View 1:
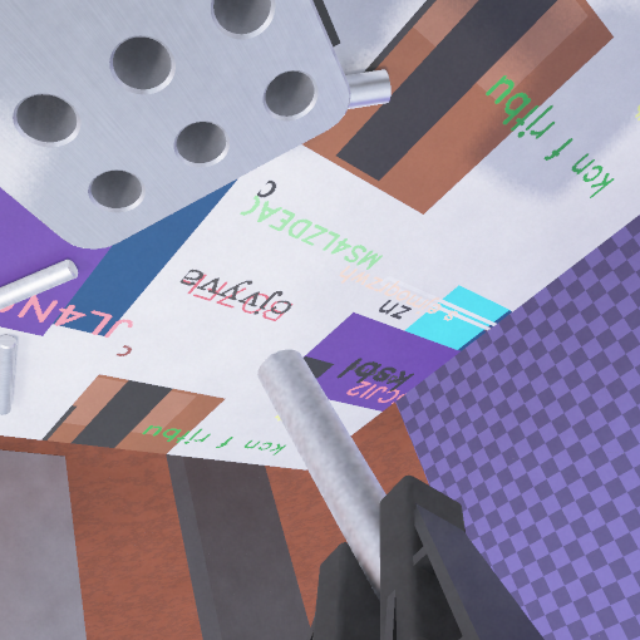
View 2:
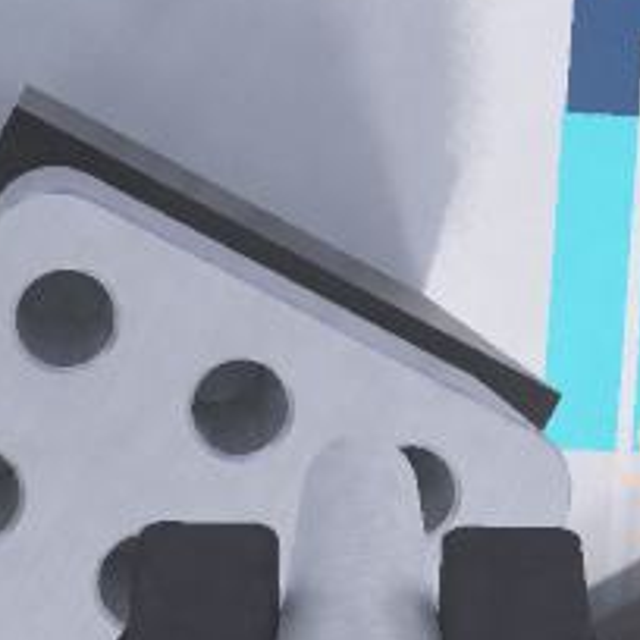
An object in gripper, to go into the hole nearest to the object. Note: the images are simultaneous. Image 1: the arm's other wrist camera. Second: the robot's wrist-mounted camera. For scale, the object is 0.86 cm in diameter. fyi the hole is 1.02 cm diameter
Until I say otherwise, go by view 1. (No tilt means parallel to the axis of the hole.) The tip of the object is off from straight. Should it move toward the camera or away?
toward
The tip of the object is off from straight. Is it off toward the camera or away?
away
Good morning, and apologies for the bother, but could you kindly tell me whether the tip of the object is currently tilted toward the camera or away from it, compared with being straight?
Away
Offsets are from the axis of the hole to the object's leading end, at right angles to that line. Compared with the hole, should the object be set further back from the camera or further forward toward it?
Further forward
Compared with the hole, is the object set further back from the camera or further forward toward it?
Further back
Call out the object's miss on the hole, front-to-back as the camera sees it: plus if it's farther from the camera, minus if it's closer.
+6 mm
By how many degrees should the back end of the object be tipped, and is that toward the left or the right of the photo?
9.8°, toward the left.
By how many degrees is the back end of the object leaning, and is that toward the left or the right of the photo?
9.8°, toward the right.
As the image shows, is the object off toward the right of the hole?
Yes
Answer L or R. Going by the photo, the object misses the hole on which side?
R
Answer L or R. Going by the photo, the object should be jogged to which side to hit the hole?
L
